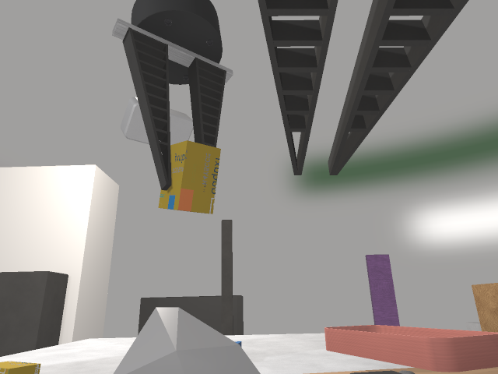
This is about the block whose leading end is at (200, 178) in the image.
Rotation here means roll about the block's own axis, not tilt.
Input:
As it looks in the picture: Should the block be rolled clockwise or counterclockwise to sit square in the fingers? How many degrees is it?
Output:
2° clockwise
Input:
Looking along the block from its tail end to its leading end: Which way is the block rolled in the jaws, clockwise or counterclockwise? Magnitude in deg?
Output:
2° clockwise
